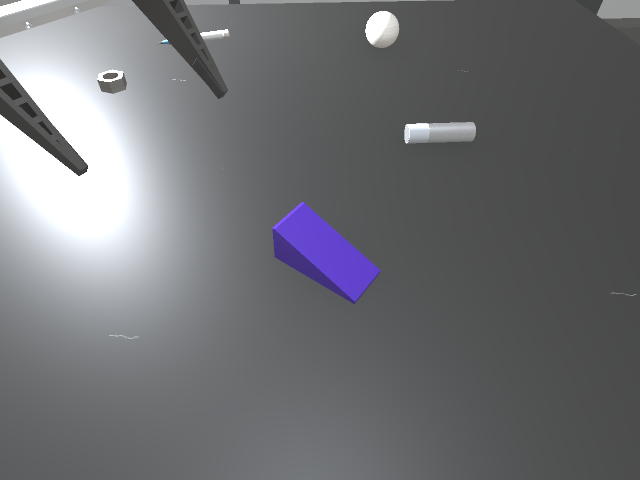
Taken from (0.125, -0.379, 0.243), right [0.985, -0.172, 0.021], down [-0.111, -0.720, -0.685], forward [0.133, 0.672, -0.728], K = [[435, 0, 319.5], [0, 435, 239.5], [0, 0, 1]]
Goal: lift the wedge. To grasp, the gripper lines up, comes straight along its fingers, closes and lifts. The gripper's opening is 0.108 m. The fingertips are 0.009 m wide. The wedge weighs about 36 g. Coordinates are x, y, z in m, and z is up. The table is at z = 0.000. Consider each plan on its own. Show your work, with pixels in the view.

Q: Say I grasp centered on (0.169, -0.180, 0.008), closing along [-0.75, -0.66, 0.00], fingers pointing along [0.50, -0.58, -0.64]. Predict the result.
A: Open fingertips: (272, 305) and (368, 217)
Their height above the table: 0.008 m
Way in: clear.
The fingers overlap it by 0.040 m from their tips.
Width at the pads: 0.034 m
Once gripped, the pads press on it head-on.
Weight: about 36 g
Center of mass: (316, 249)
The pads can hold that.
Answer: It's held firmly, and lifts cleanly.

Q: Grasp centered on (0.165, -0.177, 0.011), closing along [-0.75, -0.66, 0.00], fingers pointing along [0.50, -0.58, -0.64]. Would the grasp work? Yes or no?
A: Open fingertips: (267, 300) and (363, 213)
Their height above the table: 0.011 m
Way in: clear.
The fingers overlap it by 0.036 m from their tips.
Width at the pads: 0.034 m
Once gripped, the pads press on it head-on.
Weight: about 36 g
Center of mass: (316, 249)
The pads can hold that.
Answer: Yes

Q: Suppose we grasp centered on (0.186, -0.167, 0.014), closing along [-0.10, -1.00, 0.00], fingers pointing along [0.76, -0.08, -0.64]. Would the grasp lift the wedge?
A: Open fingertips: (337, 188) and (354, 296)
Their height above the table: 0.014 m
Way in: clear.
The fingers overlap it by 0.028 m from their tips.
They meet a corner or a slope.
That's too steep for friction to hold.
Answer: No

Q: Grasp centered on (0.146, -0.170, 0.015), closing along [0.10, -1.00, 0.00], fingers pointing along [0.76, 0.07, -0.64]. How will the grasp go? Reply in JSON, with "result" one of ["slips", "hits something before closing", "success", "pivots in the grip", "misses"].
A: Open fingertips: (275, 195) and (310, 305)
Their height above the table: 0.015 m
Way in: clear.
The fingers overlap it by 0.019 m from their tips.
They meet a corner or a slope.
That's too steep for friction to hold.
Answer: {"result": "slips"}

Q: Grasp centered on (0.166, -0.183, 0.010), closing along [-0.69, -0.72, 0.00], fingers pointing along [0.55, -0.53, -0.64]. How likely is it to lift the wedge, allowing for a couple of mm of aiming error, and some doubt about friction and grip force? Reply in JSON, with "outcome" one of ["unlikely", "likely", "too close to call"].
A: Open fingertips: (274, 311) and (360, 215)
Their height above the table: 0.010 m
Way in: clear.
The fingers overlap it by 0.037 m from their tips.
Width at the pads: 0.033 m
Once gripped, the pads press on it head-on.
Weight: about 36 g
Center of mass: (316, 249)
The pads can hold that.
Answer: {"outcome": "likely"}

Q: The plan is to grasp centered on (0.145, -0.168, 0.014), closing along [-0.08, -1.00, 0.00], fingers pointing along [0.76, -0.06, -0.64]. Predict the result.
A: Open fingertips: (286, 193) and (293, 306)
Their height above the table: 0.014 m
Way in: clear.
The fingers overlap it by 0.018 m from their tips.
They meet a corner or a slope.
That's too steep for friction to hold.
Answer: It slips out as the fingers close.
